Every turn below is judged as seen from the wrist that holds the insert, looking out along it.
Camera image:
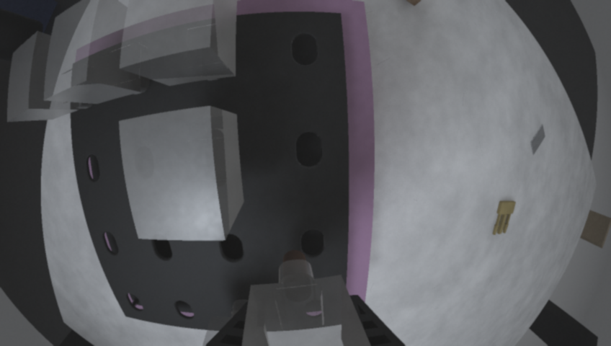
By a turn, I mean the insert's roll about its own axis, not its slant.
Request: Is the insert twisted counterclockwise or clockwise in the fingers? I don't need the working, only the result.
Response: Counterclockwise
